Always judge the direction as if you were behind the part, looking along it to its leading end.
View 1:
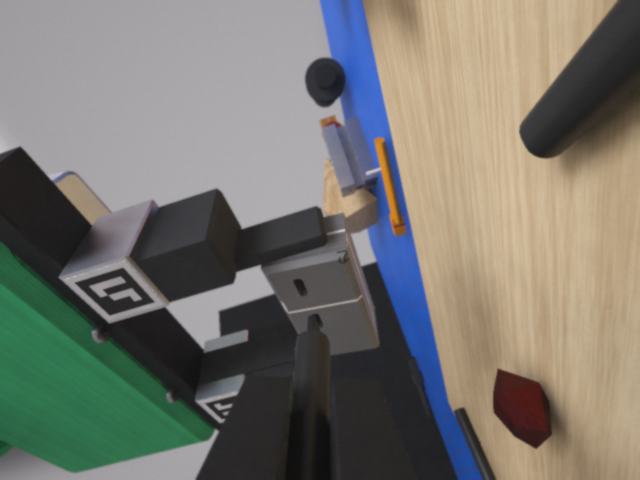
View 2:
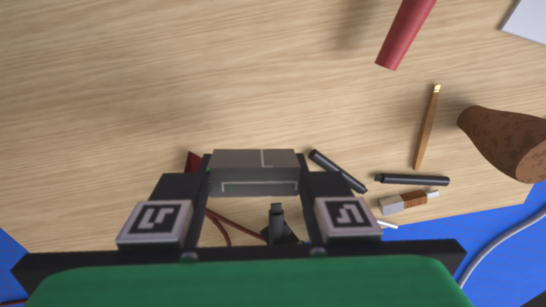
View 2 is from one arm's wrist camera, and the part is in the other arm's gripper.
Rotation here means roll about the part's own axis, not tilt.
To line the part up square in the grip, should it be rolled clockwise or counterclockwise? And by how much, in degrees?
Clockwise, 16.1°

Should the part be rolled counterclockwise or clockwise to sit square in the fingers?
Clockwise

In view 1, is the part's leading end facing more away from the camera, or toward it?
Away
